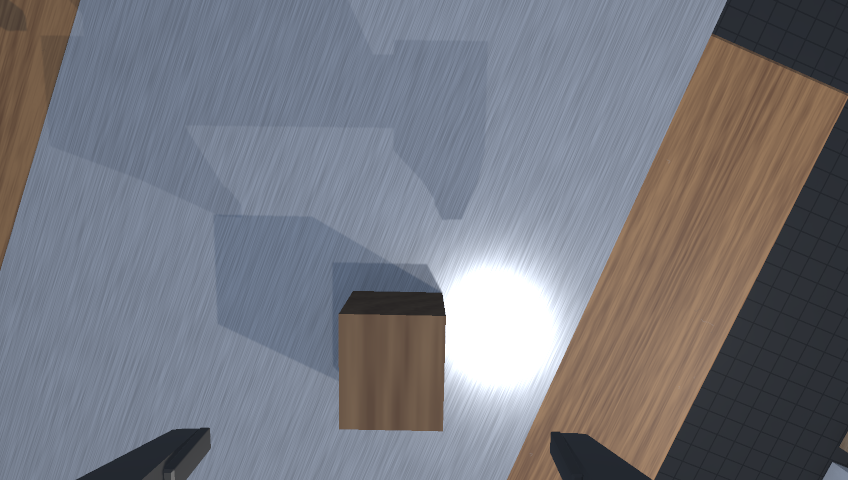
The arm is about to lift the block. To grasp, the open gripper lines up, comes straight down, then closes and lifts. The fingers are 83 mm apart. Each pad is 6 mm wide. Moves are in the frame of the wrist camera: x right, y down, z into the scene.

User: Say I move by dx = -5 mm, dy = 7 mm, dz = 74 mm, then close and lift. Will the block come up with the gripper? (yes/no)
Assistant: no

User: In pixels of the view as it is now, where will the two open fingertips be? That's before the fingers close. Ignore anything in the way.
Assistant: (281, 378) and (490, 380)

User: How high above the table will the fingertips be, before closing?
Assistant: 50 mm

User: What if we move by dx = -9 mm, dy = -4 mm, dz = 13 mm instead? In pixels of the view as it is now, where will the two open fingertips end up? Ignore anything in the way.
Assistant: (200, 402) and (504, 405)

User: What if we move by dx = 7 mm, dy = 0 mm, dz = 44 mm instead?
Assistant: (290, 384) and (538, 387)

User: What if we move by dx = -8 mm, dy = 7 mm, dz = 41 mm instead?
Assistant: (242, 408) and (493, 411)
